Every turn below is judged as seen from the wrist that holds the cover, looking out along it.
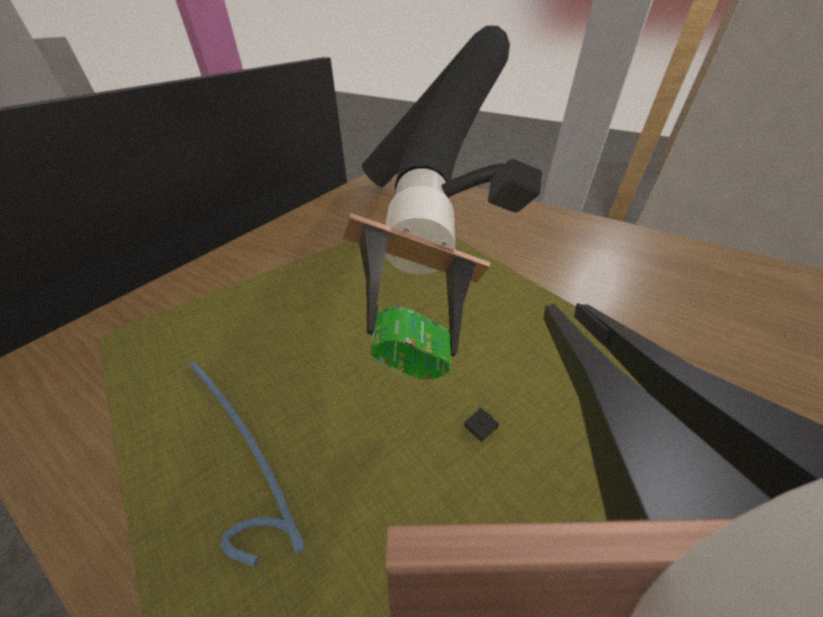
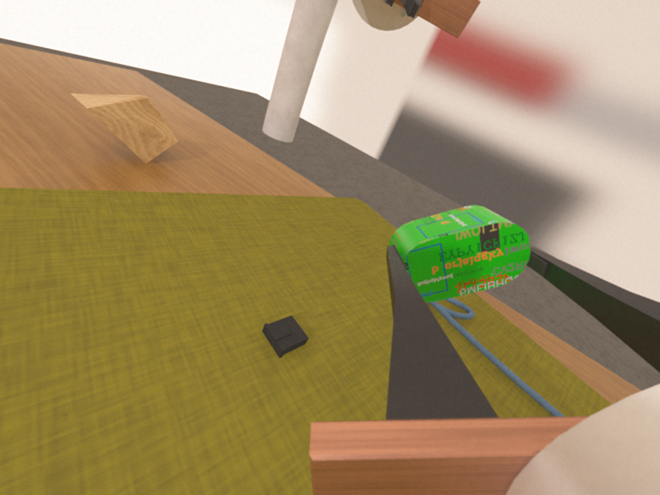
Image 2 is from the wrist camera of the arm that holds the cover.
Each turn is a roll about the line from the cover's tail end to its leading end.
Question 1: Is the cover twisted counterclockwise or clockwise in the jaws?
counterclockwise

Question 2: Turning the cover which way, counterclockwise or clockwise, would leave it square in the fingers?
clockwise

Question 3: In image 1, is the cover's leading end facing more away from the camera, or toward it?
toward
